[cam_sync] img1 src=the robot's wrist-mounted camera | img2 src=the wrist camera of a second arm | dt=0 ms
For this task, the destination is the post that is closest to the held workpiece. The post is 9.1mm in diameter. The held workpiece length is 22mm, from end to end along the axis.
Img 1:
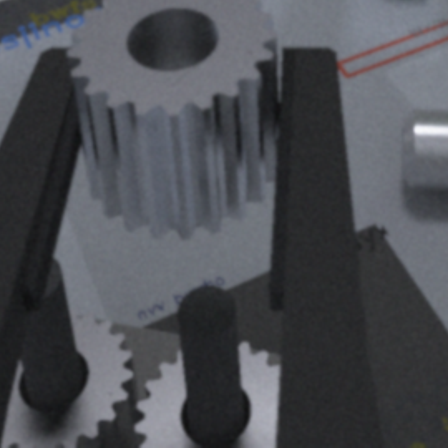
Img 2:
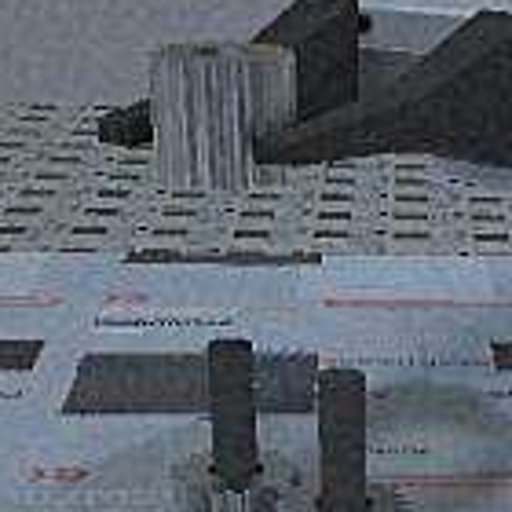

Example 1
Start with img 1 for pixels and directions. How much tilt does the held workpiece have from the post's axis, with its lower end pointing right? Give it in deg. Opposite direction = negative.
0.0

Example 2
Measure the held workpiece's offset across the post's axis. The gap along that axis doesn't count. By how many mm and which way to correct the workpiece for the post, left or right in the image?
1.1 mm right

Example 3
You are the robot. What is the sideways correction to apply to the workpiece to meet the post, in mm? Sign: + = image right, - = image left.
+1.1 mm
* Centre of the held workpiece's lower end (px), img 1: (184, 160)
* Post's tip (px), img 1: (206, 311)
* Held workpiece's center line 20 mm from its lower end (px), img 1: (174, 51)
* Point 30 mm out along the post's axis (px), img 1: (194, 175)
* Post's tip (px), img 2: (229, 344)
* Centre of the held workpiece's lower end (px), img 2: (227, 174)
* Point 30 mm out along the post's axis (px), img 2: (222, 192)
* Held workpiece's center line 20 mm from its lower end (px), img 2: (221, 64)
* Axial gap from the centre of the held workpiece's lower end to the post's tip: 33.4 mm
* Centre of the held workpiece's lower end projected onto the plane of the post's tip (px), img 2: (235, 345)
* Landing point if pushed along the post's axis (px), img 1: (199, 313)

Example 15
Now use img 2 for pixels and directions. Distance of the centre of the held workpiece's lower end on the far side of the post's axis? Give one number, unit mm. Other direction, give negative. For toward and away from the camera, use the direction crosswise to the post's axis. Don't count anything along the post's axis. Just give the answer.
-0.3
